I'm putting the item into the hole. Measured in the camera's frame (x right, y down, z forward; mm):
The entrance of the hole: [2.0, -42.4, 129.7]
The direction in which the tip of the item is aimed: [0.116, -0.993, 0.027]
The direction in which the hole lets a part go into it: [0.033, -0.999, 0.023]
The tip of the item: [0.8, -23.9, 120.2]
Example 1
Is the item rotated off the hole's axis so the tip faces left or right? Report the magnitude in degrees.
Right, 5°
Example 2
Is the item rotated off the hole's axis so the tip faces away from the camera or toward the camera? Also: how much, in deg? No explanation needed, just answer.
0°
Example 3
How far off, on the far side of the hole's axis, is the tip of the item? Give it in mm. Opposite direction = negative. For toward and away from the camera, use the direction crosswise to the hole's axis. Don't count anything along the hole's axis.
-9.1
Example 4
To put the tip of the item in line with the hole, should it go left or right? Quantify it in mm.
Right, 0.6 mm
